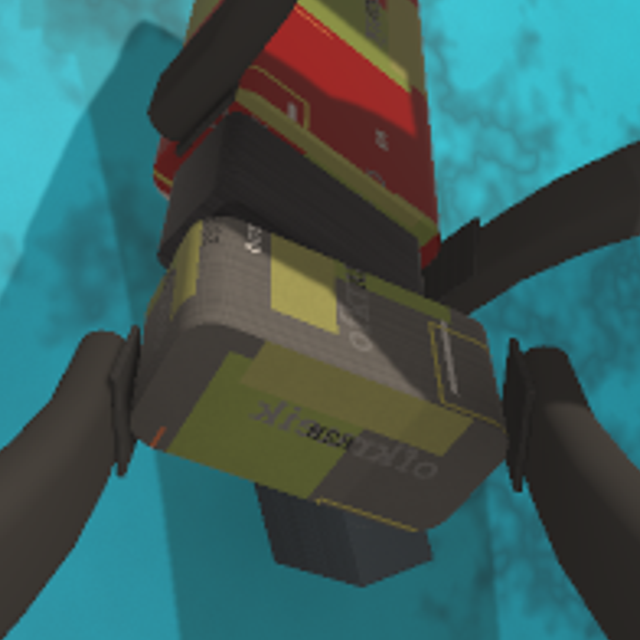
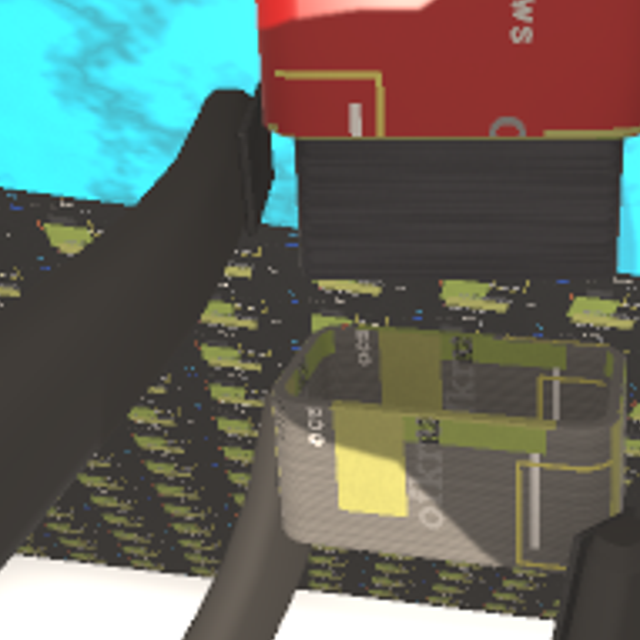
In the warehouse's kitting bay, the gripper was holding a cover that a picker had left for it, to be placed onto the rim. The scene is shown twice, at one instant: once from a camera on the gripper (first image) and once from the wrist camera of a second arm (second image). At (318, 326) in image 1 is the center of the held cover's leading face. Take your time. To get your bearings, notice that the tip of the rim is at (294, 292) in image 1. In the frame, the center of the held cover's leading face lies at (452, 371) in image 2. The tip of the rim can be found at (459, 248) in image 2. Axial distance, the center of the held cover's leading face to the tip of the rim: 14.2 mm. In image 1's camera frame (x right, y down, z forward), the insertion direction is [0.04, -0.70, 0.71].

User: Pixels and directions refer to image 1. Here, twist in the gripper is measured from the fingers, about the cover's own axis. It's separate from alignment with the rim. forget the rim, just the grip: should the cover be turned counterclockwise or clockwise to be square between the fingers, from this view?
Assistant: counterclockwise
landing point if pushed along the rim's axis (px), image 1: (321, 260)
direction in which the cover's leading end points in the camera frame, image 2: [-0.02, -0.96, -0.29]
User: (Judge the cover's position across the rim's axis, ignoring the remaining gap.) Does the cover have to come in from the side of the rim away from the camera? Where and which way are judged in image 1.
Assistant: No
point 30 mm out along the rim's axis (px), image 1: (284, 443)
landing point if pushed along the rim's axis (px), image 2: (452, 273)
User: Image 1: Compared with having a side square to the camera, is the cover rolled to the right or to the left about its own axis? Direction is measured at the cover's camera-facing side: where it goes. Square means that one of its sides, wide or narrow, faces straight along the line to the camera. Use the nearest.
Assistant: right
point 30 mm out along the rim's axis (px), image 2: (459, 440)
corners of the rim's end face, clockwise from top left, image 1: (222, 180), (432, 324), (354, 386), (149, 258)
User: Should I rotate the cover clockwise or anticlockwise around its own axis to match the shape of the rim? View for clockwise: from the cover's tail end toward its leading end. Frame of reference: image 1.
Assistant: clockwise
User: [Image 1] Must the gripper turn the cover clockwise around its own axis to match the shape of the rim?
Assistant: yes
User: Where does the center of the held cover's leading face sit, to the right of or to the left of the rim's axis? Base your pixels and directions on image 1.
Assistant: right
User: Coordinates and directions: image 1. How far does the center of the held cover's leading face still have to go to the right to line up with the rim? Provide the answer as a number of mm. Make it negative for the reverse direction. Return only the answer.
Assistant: -3.7
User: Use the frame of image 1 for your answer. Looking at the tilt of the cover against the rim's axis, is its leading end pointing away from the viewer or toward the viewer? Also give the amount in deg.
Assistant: away, 1°
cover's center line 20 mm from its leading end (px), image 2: (456, 502)
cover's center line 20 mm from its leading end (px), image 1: (322, 435)
